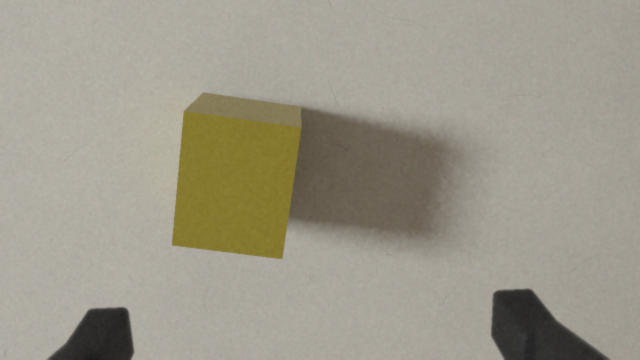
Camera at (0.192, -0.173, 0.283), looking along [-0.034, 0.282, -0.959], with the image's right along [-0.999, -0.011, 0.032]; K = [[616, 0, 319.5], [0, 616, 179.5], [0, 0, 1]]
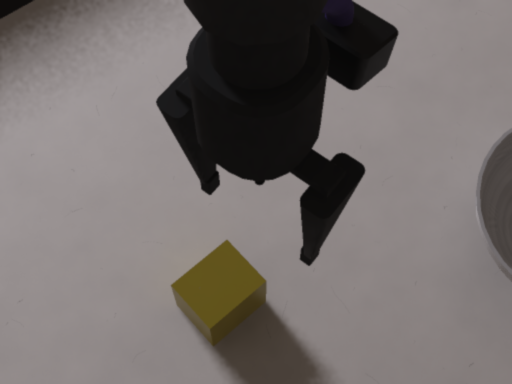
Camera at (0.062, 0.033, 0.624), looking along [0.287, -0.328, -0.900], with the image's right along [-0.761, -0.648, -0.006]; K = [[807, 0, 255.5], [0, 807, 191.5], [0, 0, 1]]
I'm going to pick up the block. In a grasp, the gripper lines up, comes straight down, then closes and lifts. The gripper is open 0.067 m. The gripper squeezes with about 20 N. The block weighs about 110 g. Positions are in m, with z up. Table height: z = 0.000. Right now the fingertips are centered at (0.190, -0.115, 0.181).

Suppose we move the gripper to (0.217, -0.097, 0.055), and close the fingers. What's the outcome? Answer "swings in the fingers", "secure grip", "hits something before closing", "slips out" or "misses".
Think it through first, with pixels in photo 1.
Open fingertips: (147, 202) and (320, 195)
Their height above the table: 0.055 m
Way in: clear.
Between the pads: nothing. They close 0.006 m short of it.
Answer: misses

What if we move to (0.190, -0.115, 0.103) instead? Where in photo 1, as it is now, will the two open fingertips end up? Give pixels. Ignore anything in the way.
(198, 199) and (416, 190)

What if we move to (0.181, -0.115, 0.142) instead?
(209, 248) and (480, 236)
